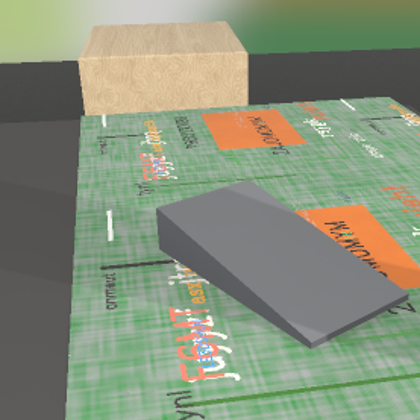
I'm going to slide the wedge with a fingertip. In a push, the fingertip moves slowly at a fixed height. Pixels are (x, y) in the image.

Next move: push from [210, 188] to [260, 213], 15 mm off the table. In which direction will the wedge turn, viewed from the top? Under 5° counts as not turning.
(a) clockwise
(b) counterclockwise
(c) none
a
